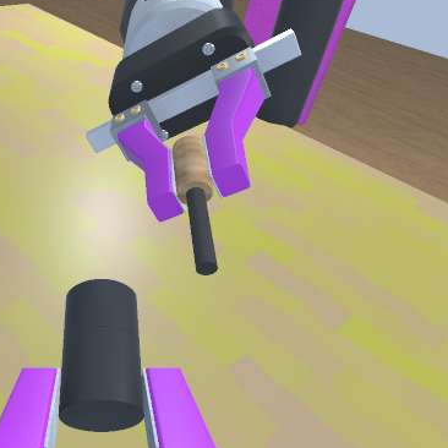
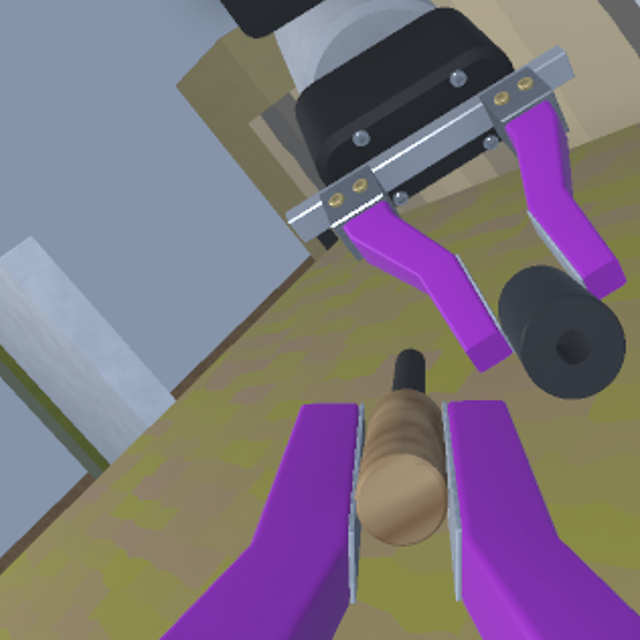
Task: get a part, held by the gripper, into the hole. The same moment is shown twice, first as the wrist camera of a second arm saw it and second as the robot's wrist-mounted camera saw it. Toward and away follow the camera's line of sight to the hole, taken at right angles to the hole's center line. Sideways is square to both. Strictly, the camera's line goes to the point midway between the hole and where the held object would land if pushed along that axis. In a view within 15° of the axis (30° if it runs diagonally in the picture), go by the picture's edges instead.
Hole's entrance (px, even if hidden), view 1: (101, 299)
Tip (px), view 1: (206, 268)
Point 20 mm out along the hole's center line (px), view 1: (101, 245)
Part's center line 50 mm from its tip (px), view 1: (188, 150)
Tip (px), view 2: (410, 363)
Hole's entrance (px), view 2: (573, 347)
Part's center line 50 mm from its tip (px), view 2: (401, 497)
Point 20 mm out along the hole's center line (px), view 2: (602, 381)
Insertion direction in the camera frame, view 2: [-0.02, -0.02, 1.00]
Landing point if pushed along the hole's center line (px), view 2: (410, 363)
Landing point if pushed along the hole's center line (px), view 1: (206, 269)
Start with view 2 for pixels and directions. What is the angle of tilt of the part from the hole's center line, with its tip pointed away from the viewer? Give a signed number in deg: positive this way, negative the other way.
0
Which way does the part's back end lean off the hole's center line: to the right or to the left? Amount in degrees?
Left, 2°
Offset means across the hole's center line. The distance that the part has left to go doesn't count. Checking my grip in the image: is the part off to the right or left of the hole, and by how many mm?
Left, 29.2 mm
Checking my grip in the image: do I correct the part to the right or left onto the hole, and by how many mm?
Right, 29.2 mm
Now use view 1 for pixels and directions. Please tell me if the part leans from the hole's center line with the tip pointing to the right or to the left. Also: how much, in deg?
Left, 2°
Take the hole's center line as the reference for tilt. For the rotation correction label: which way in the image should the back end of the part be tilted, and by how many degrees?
Left, 2°
